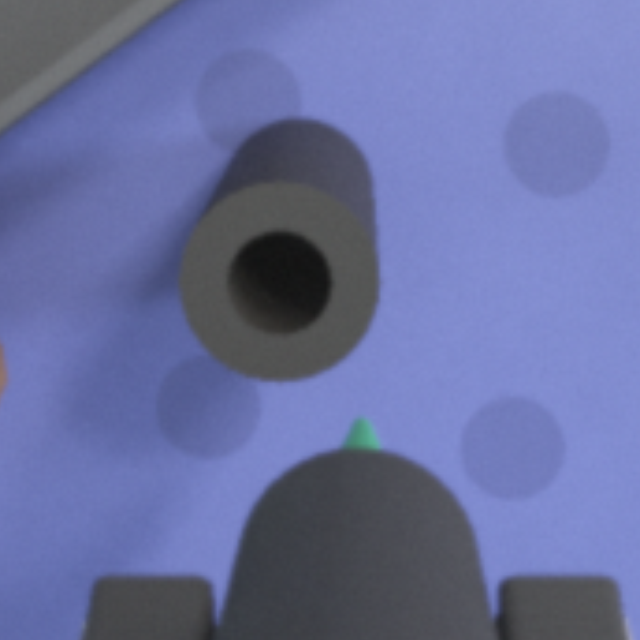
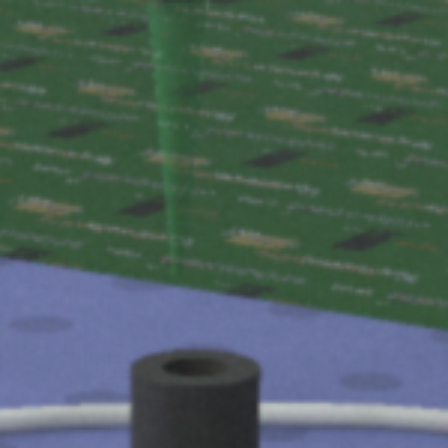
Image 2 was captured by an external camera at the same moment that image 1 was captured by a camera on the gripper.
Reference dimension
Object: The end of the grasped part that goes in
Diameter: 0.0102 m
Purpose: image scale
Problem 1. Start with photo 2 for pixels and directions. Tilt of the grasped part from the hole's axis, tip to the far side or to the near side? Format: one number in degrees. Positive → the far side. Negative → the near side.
+3
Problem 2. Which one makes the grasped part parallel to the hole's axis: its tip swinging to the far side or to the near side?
near side
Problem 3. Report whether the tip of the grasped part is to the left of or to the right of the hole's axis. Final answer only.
left
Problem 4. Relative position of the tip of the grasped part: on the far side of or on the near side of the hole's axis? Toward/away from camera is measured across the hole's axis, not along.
far side
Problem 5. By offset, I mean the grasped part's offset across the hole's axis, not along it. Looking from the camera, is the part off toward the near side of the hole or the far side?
Far side
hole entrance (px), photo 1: [279, 282]
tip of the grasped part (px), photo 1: [361, 427]
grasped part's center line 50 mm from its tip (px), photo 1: [358, 568]
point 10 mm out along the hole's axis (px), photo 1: [275, 301]
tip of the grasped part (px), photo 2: [178, 274]
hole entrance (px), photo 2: [195, 367]
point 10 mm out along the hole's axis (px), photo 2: [196, 308]
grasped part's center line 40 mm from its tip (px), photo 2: [177, 44]
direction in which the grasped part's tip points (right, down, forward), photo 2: [-0.02, 0.97, 0.25]
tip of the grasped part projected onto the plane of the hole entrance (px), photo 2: [177, 342]
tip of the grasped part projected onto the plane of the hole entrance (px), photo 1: [361, 398]
